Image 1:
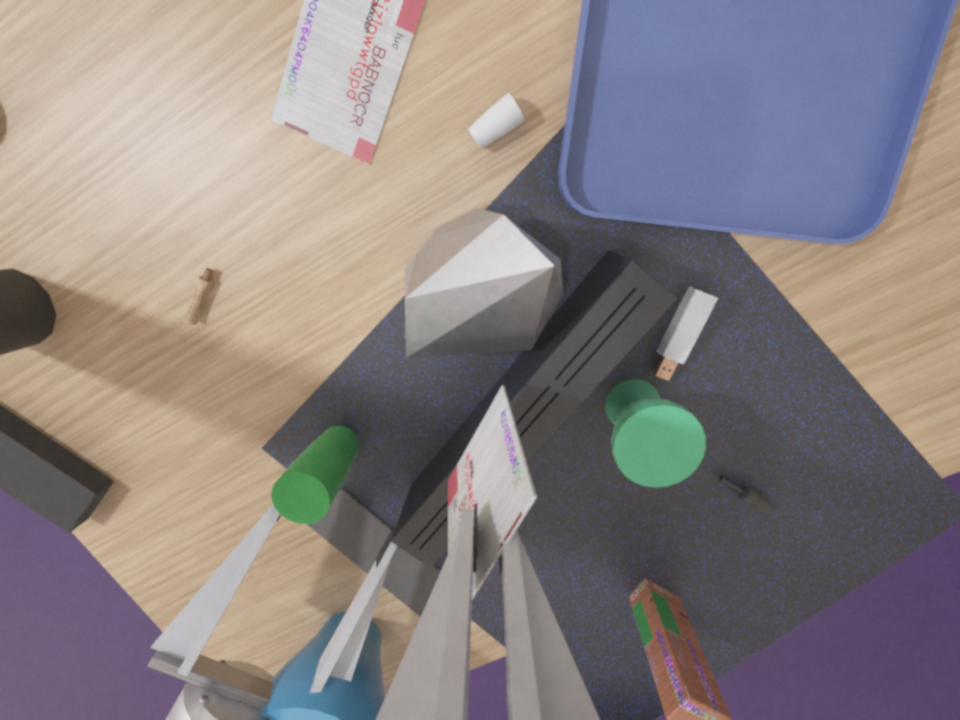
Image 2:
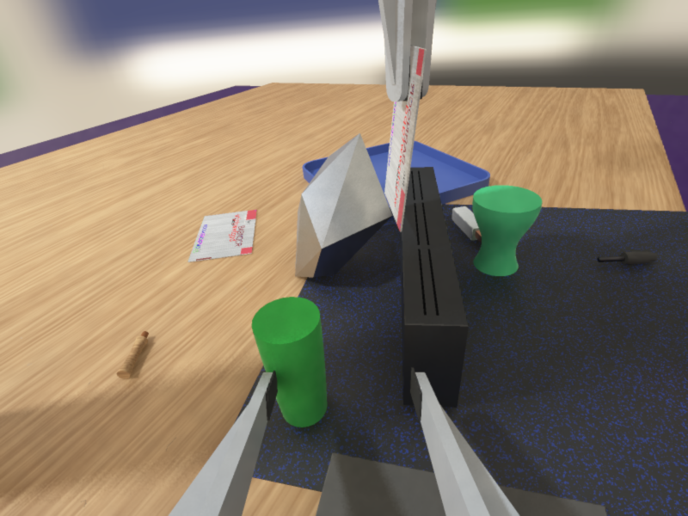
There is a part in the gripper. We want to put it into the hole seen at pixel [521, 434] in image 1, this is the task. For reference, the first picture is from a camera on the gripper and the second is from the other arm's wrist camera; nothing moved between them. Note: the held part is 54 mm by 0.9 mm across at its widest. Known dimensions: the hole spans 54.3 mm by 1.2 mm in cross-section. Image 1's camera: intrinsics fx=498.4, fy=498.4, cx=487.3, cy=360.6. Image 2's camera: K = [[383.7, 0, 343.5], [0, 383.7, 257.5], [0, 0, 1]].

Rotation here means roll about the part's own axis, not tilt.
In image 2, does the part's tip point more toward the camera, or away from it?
Away
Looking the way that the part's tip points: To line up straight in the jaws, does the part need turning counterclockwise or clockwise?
Counterclockwise
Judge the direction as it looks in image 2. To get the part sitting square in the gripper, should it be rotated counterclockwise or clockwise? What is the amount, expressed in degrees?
Counterclockwise, 27.9°
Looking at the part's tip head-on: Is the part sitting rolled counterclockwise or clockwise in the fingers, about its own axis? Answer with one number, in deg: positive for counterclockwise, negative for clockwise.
+27.9
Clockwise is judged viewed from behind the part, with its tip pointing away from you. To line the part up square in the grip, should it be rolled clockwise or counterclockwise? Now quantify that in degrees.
Counterclockwise, 27.9°
